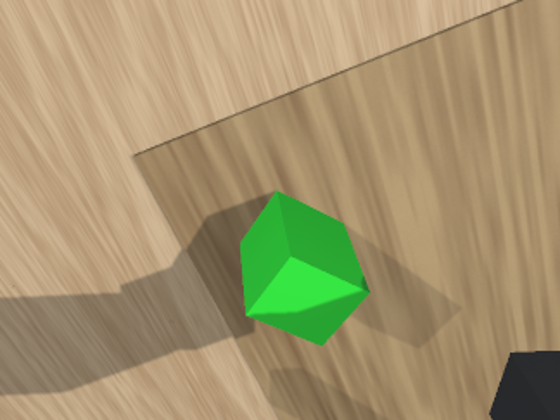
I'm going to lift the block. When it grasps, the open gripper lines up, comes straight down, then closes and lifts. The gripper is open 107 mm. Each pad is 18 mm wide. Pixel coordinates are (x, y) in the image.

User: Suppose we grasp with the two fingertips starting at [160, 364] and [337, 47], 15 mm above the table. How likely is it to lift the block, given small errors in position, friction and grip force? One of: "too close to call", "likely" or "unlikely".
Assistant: too close to call
